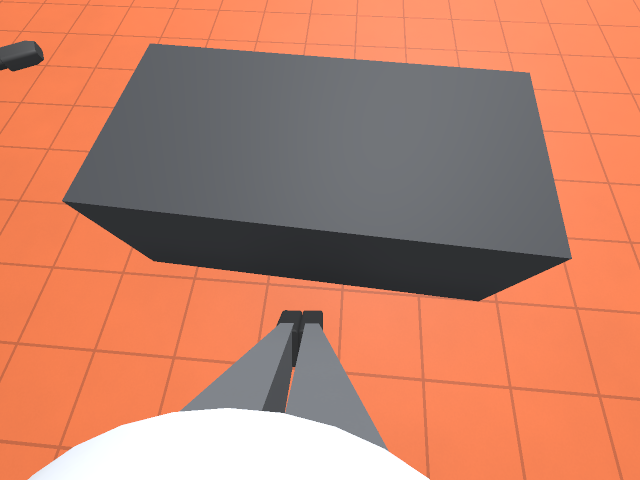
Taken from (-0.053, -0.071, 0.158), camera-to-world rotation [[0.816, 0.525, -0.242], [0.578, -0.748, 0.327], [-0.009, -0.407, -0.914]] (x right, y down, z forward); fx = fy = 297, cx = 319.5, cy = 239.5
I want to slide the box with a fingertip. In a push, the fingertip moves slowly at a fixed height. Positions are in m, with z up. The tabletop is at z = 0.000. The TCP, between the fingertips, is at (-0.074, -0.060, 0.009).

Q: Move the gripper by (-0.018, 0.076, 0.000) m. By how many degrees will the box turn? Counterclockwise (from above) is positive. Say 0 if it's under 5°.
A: 23

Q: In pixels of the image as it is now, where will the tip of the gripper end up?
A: (355, 198)

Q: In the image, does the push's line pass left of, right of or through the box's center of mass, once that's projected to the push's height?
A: Right of it
